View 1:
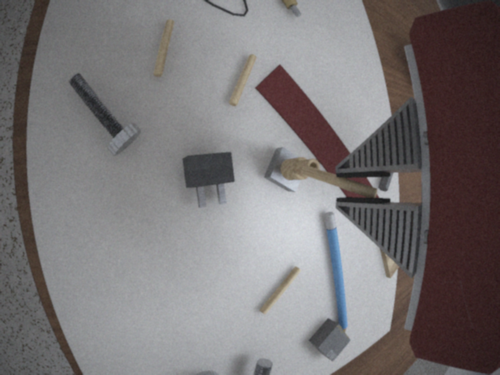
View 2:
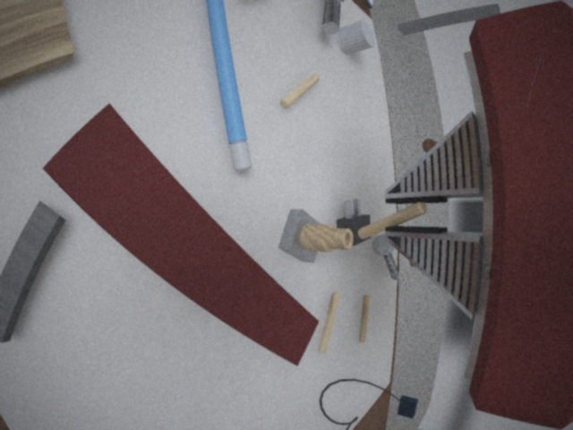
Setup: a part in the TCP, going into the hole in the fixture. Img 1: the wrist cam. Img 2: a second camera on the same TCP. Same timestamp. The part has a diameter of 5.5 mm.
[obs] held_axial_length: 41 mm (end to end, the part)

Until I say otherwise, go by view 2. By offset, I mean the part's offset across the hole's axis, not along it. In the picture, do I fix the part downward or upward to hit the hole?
Fix it downward in the picture.
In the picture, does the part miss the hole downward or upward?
It misses upward in the picture.
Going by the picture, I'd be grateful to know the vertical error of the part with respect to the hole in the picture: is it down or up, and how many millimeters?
Up, 3.0 mm
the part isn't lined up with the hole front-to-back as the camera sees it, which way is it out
back, away from the camera
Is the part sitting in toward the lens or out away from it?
out
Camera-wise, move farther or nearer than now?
Nearer
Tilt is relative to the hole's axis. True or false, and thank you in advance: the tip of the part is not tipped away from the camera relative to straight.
False
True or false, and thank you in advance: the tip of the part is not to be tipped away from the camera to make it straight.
True
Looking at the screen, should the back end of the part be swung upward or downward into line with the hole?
downward
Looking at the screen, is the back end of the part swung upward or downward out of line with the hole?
upward
